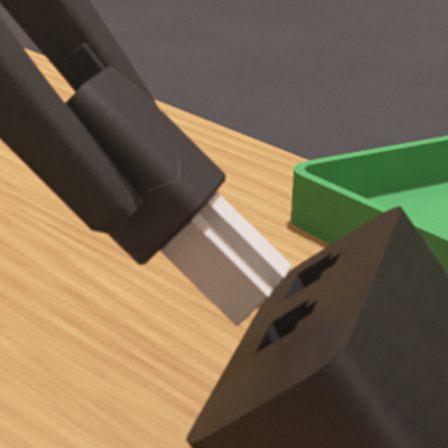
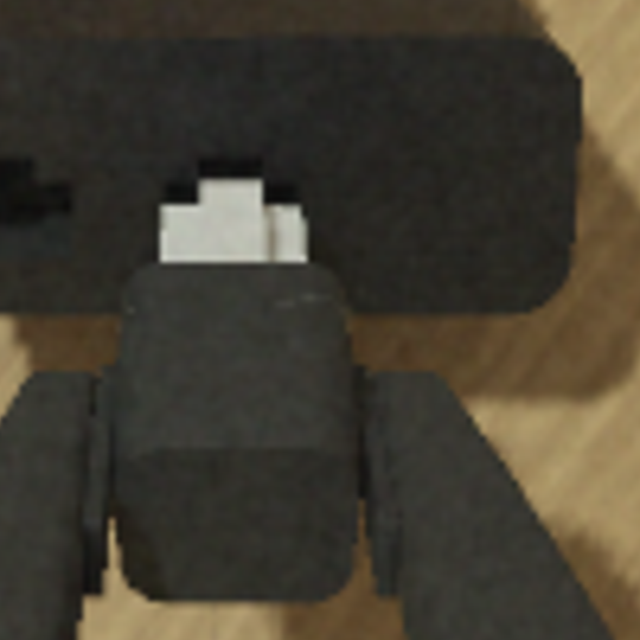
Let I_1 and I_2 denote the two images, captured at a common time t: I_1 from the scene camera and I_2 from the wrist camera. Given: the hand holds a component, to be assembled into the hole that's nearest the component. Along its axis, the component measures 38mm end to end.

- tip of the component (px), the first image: (262, 297)
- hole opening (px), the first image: (282, 326)
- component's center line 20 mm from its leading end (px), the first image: (160, 196)
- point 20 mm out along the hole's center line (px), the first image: (200, 209)
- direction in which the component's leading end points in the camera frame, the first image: [0.71, 0.70, 0.00]
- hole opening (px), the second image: (230, 219)
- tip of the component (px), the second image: (231, 238)
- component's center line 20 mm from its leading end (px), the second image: (234, 372)
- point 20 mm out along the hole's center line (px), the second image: (235, 302)
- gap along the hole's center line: 0.50 cm
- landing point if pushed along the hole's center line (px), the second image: (230, 220)
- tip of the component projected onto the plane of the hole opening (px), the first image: (282, 326)
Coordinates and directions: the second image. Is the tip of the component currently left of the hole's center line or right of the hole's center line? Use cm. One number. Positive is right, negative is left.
0.00
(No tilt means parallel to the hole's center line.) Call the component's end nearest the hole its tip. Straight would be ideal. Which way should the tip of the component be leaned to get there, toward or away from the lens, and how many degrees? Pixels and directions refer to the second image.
Away from the lens, 11°
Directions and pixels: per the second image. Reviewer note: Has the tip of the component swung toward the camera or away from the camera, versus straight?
The tip has swung 11° toward the camera.
